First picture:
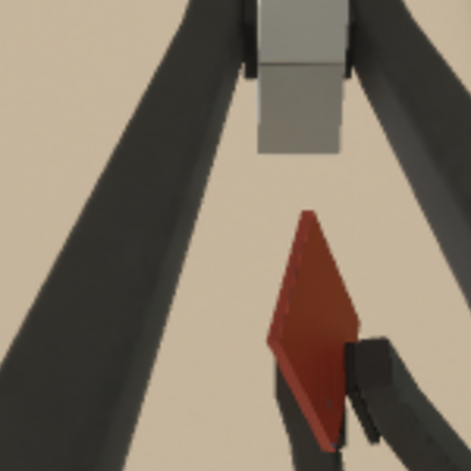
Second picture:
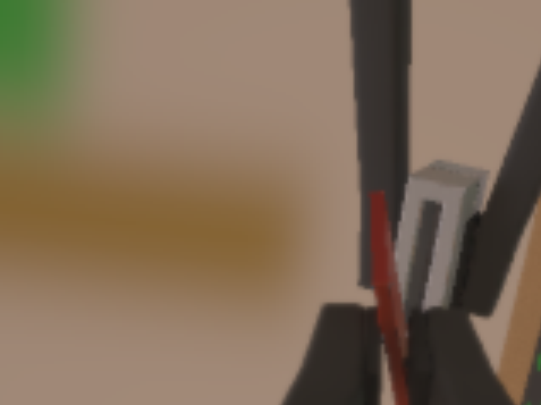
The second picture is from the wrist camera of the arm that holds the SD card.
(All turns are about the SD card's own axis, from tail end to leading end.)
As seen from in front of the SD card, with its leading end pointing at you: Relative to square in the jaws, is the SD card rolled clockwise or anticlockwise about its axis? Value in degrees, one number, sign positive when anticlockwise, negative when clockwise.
-13

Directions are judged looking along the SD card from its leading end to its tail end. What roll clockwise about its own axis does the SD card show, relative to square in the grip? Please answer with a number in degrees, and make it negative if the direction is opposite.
13
